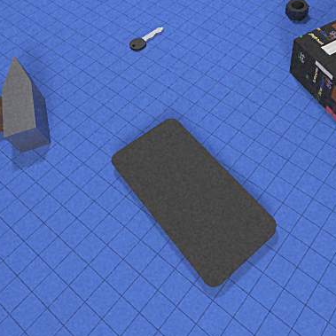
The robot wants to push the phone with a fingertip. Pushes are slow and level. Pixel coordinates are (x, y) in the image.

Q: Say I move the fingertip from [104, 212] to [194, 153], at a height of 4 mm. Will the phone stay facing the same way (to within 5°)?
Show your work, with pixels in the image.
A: In the image, it goes mostly right.
The center of mass is at [189, 191].
The push's line passes above the center of mass.
Pushing right, above the center of mass, turns it clockwise.
Answer: No
